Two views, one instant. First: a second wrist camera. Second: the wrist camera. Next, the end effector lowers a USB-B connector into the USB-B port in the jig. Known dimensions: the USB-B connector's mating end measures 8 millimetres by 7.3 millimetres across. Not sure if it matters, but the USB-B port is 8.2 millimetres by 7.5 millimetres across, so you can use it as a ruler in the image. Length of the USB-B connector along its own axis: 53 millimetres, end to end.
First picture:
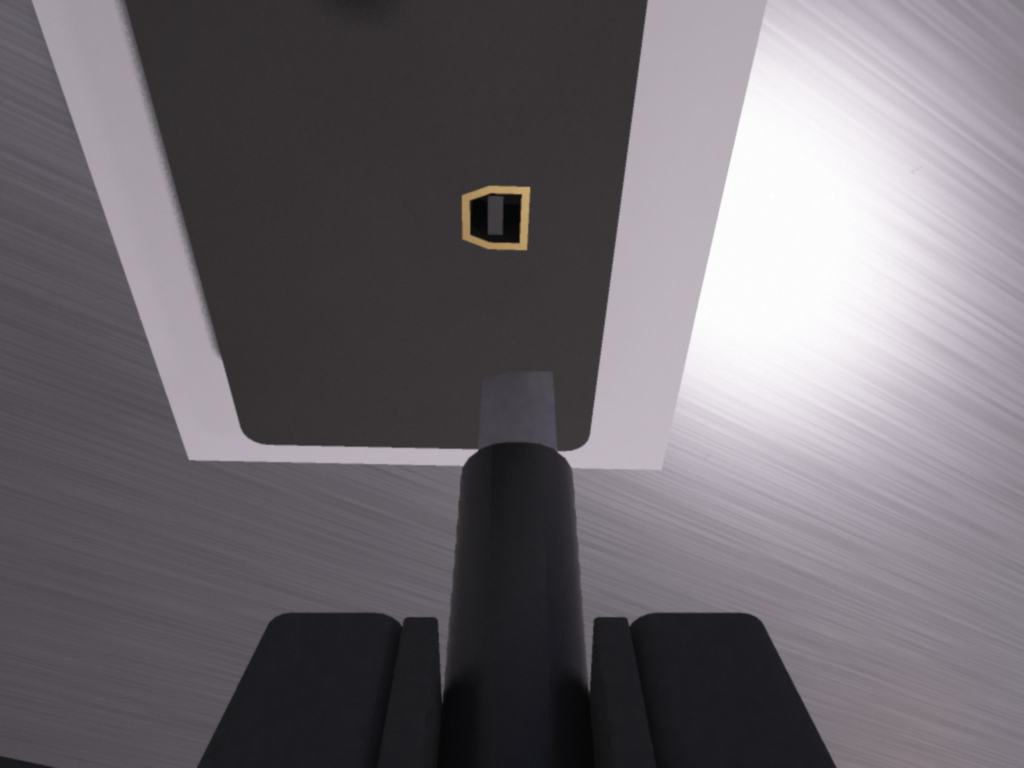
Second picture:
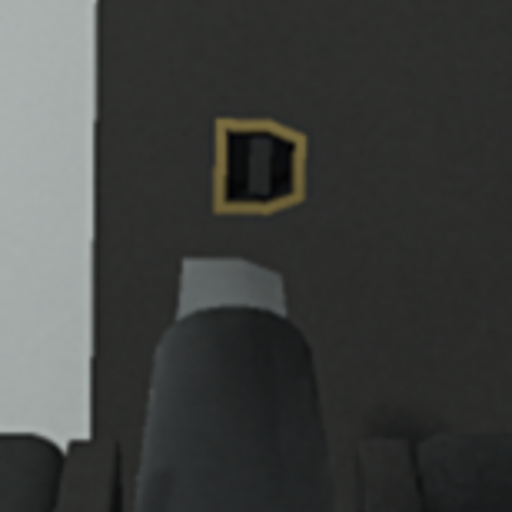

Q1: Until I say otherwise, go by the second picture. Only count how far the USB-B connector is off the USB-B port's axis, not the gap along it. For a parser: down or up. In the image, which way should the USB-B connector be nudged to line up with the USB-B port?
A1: up
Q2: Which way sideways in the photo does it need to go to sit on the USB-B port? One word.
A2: right
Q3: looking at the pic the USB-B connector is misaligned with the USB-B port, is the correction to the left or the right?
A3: to the right
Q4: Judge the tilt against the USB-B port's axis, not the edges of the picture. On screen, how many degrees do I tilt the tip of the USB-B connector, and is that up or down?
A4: 3°, down
